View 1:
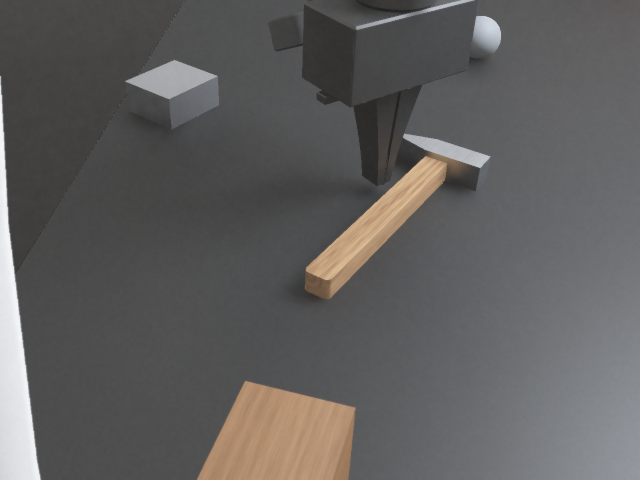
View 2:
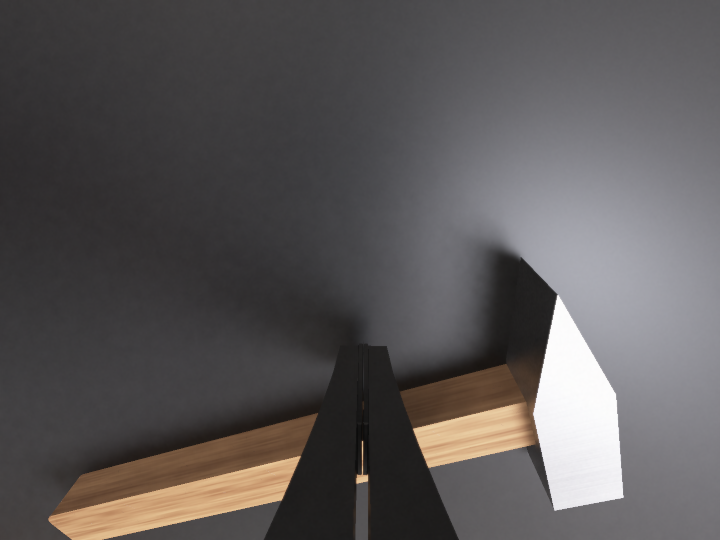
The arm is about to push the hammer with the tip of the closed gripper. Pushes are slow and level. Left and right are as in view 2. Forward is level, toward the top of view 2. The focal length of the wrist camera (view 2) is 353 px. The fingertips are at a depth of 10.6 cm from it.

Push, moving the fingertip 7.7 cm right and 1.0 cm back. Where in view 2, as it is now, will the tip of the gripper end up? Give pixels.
[610, 395]

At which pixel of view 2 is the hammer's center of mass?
[519, 415]

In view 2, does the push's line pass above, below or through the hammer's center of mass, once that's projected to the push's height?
Above it

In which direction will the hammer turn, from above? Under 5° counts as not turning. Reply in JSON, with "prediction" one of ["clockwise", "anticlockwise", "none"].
{"prediction": "clockwise"}
